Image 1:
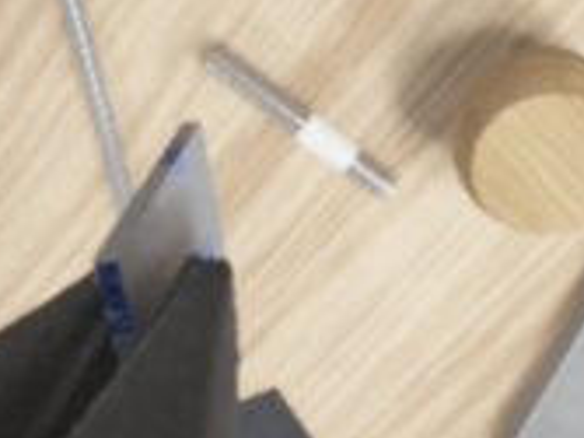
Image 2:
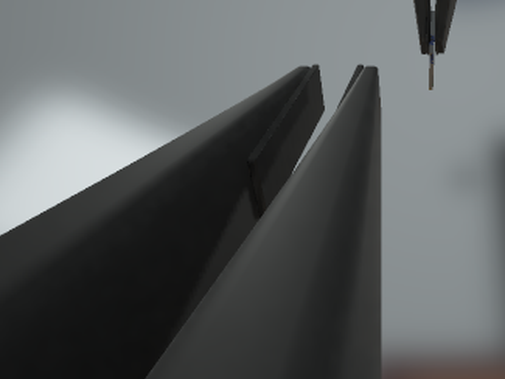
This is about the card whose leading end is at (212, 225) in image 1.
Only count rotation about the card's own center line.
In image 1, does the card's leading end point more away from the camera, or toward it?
away
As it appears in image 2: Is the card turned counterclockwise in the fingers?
no
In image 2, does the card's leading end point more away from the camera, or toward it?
toward
